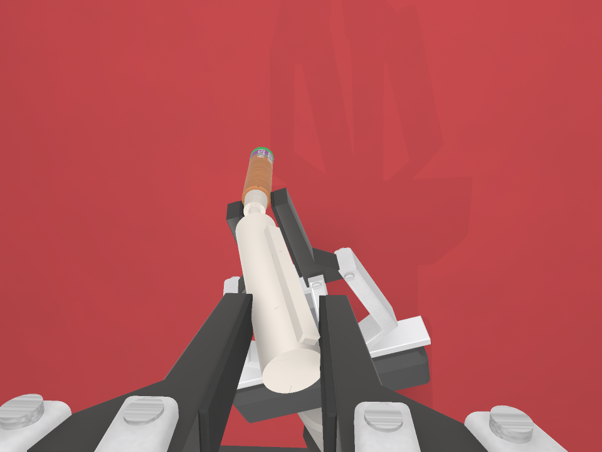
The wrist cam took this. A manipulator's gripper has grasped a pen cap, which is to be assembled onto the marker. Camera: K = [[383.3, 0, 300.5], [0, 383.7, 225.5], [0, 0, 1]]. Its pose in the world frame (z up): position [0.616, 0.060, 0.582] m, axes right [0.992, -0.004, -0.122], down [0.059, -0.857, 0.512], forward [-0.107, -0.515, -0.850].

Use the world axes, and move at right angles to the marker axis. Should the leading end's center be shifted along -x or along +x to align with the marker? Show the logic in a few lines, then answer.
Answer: Move right ≈ -1.3 mm, along [0.97, -0.18, -0.16]
Move to the far side ≈ 2.7 mm, along [-0.17, -0.98, 0.07]
x: -1.3 × 0.97 + 2.7 × -0.17 = -1.7 mm
So: -x

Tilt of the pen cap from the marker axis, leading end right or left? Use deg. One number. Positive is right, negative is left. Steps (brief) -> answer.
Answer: Leading end at [255, 229]
50 mm back along its center line: [288, 349]
If it were straight, that would be at [241, 346]
The difference has a component of 46.9 px right
At about 4.72 px/mm, that's 46.9 / 4.72 = 9.9 mm
Its rear end leans asin(9.9 / 50) = 11° that way, so its leading end points left
So: -11

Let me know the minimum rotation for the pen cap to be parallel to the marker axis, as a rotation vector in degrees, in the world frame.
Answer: [-3, -11, 1]

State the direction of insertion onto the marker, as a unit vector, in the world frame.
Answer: [-0.17, -0.04, -0.99]

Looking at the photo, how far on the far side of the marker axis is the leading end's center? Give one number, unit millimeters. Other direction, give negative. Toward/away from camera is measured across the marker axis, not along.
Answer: -2.7

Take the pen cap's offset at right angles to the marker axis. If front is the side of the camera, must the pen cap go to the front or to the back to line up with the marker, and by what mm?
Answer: To the back, 2.7 mm.

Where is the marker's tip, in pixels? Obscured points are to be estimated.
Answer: [253, 220]

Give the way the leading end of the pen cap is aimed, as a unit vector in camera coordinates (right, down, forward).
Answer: [-0.24, -0.50, 0.83]

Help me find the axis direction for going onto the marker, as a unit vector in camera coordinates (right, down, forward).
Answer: [-0.04, -0.48, 0.88]

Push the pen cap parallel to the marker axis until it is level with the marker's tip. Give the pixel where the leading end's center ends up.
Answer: [257, 214]

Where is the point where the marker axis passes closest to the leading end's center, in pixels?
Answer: [251, 236]
